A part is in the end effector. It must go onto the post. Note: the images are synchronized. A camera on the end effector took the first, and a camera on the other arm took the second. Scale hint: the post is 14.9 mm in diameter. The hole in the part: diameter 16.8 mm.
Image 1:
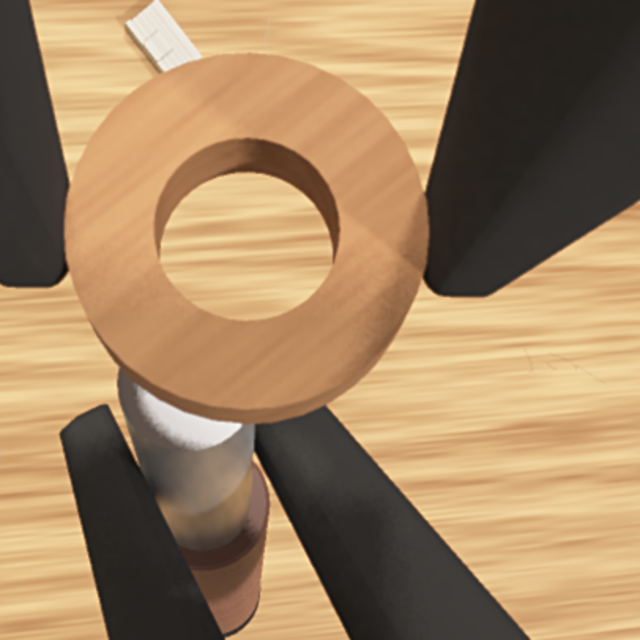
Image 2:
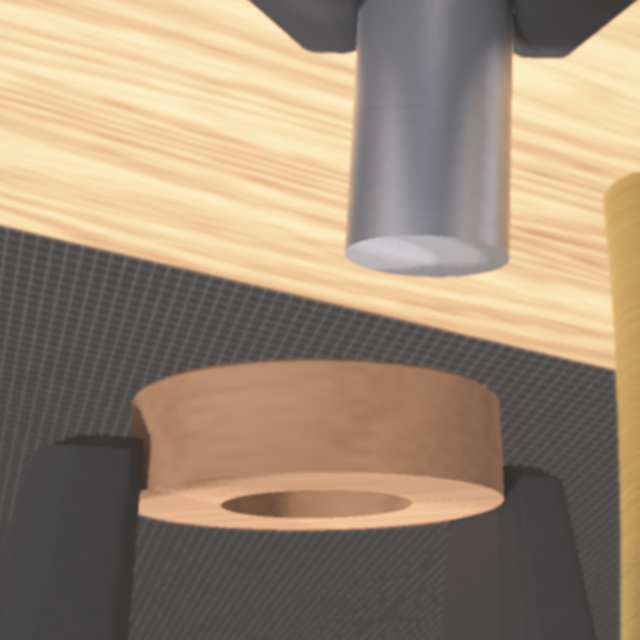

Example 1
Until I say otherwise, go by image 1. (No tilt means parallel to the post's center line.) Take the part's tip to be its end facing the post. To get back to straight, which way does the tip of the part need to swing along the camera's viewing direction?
Toward the camera
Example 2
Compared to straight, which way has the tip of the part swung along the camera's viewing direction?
Away from the camera
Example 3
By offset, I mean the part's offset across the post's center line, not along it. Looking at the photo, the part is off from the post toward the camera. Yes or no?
No
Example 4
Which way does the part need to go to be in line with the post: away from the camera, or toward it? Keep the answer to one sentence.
It needs to go toward the camera.
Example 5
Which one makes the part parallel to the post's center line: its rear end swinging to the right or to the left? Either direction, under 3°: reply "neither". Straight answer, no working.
neither
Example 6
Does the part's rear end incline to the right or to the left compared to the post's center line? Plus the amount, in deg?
0°
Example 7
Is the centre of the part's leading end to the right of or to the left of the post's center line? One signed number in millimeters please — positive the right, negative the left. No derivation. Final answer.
6.6
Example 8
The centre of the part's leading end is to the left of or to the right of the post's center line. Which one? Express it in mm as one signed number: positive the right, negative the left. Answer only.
6.6
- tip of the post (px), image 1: (186, 382)
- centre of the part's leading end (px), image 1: (246, 257)
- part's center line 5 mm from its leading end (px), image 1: (246, 241)
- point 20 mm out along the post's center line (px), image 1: (178, 314)
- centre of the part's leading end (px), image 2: (319, 406)
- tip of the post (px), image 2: (427, 257)
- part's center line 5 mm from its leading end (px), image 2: (318, 461)
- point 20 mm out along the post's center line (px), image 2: (418, 484)
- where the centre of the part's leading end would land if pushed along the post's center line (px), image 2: (327, 267)
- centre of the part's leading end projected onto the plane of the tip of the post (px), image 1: (245, 306)
